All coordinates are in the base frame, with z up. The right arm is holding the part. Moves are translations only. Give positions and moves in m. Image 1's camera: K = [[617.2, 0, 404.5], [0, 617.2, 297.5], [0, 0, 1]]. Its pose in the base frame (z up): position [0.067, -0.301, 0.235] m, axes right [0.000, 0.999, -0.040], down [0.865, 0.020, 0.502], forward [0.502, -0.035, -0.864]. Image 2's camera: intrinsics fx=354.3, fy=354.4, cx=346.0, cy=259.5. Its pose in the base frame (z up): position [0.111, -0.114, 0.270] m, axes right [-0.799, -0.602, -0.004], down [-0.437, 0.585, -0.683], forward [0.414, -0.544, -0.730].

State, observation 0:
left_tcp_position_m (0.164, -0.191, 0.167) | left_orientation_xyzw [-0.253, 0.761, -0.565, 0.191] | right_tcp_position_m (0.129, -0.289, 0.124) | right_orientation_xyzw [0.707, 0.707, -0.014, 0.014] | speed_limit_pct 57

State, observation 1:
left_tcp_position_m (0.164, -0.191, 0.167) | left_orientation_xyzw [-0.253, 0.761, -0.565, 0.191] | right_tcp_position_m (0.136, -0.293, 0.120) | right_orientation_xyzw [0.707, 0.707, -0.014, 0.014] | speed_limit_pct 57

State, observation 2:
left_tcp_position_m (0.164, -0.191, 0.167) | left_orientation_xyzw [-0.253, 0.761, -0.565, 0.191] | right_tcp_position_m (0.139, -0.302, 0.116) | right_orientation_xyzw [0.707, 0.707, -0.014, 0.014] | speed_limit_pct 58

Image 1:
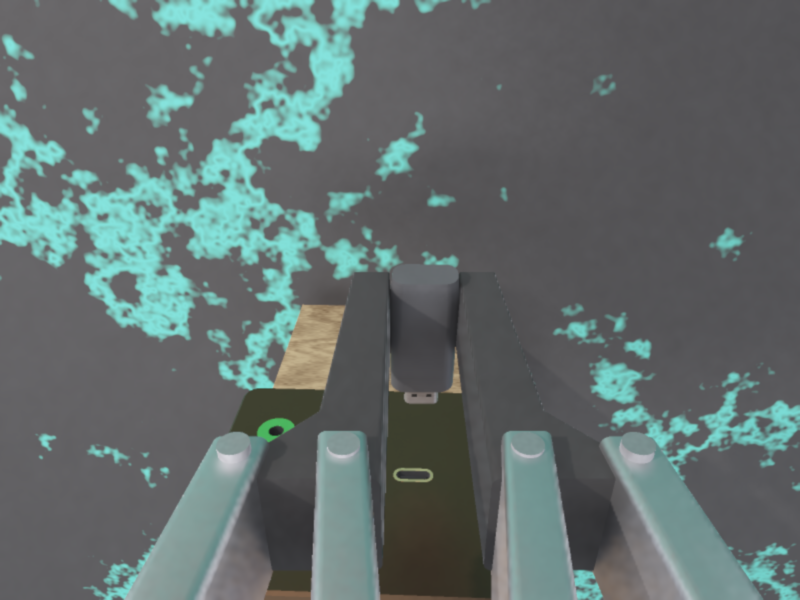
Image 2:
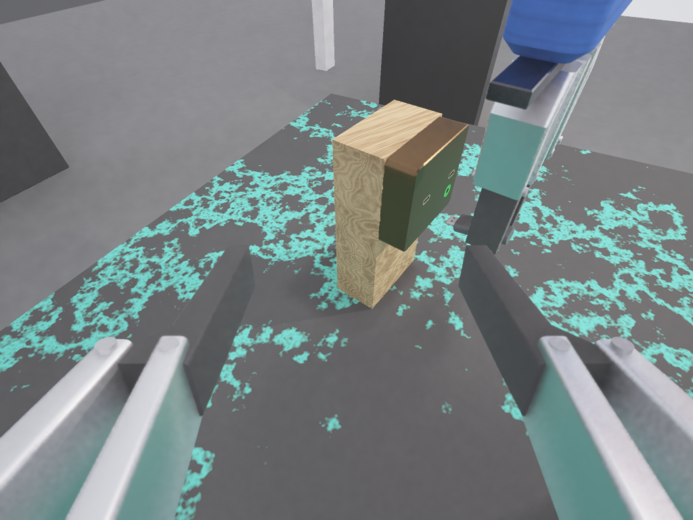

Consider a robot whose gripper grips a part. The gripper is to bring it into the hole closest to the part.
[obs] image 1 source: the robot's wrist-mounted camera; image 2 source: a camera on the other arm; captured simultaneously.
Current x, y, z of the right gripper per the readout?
(0.139, -0.302, 0.116)
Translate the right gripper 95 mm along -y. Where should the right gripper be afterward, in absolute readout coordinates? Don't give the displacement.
(0.139, -0.397, 0.116)
